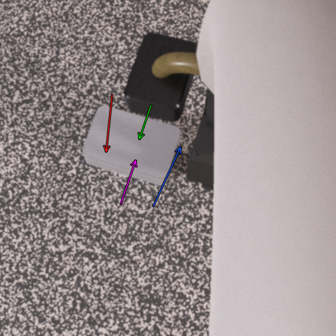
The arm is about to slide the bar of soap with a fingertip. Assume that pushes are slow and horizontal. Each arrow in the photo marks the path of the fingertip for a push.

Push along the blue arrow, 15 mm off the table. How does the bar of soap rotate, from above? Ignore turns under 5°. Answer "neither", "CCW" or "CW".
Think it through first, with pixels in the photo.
The push goes from (153, 206) to (180, 147).
In the photo, it goes mostly up.
The center of mass is at (132, 145).
The push's line passes right of the center of mass.
Pushing up, right of the center of mass, turns it counterclockwise.
Answer: CCW
